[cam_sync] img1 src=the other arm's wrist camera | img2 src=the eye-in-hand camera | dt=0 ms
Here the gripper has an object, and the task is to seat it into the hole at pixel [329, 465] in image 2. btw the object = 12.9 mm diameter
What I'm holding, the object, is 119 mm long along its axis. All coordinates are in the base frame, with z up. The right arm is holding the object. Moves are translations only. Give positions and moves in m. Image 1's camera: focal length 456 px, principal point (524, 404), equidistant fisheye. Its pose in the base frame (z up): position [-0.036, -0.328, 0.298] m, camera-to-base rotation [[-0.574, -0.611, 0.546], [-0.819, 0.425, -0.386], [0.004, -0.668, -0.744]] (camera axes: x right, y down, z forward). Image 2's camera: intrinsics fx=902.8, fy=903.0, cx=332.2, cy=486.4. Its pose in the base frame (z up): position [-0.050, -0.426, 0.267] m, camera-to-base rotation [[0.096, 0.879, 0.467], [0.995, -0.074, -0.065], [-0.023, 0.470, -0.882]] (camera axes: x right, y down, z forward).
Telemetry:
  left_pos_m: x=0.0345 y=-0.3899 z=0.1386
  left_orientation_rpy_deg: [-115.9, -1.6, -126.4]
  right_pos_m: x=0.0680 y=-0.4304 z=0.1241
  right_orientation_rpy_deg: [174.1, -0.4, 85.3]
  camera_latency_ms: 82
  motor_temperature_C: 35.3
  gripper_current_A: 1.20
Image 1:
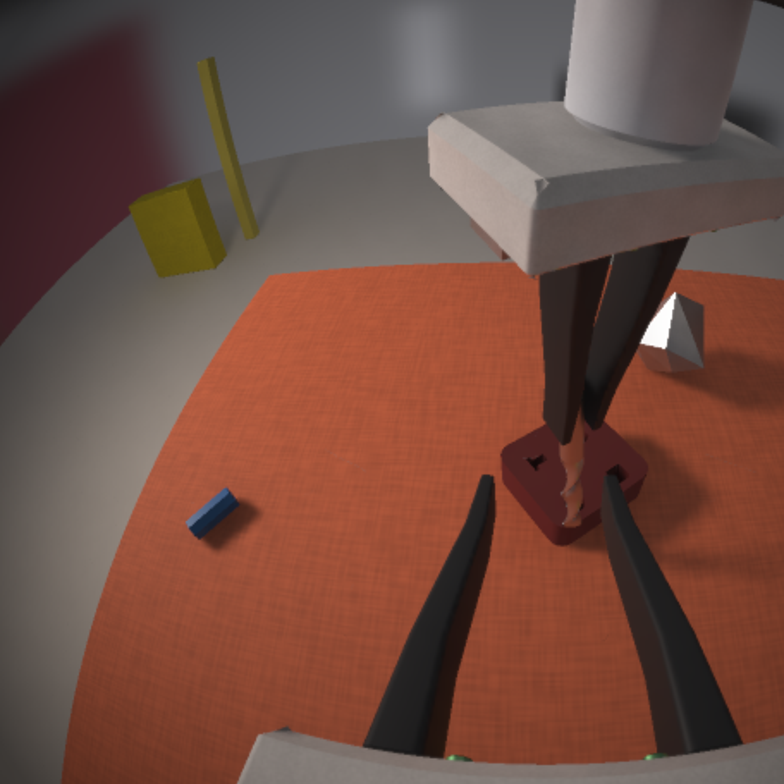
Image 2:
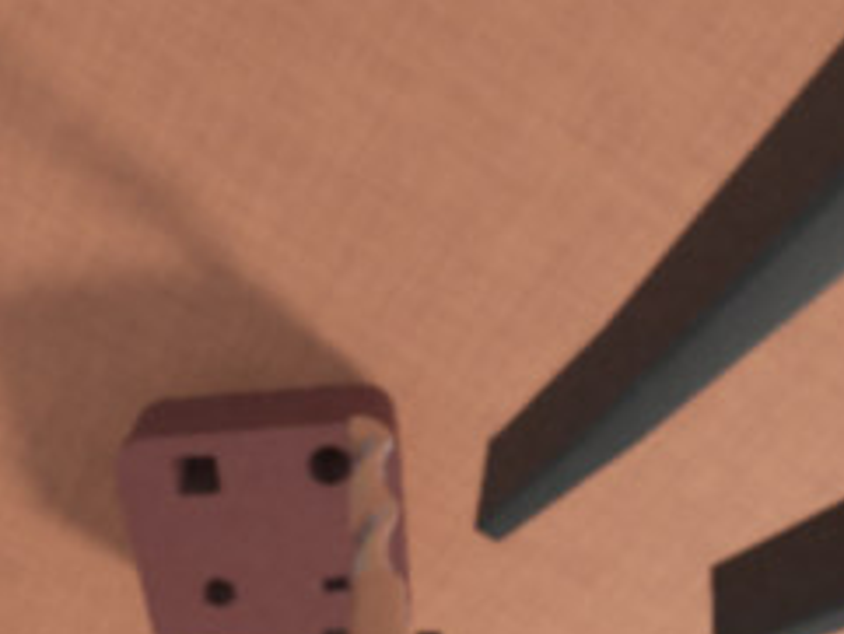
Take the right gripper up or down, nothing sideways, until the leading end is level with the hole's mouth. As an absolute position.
x=0.0680 y=-0.4304 z=0.1209
